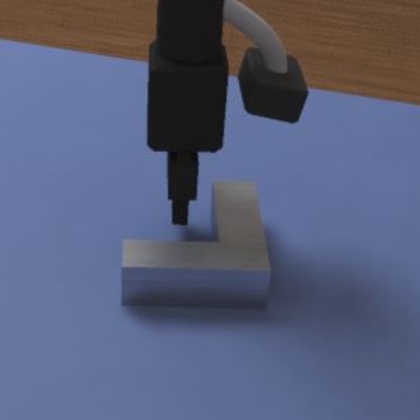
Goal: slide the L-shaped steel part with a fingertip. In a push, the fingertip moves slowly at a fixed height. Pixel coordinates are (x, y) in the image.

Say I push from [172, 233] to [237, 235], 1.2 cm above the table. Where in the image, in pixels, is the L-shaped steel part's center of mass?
[213, 252]

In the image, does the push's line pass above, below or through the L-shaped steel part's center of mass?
Above it

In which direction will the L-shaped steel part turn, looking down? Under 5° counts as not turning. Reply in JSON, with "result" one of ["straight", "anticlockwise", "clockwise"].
{"result": "clockwise"}
